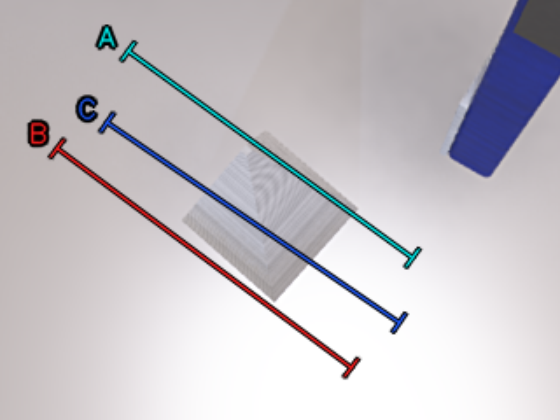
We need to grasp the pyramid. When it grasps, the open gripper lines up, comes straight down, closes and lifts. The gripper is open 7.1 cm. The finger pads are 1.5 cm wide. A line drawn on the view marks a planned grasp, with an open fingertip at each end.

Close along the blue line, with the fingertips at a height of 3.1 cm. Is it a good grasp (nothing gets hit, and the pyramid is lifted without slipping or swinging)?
Yes.
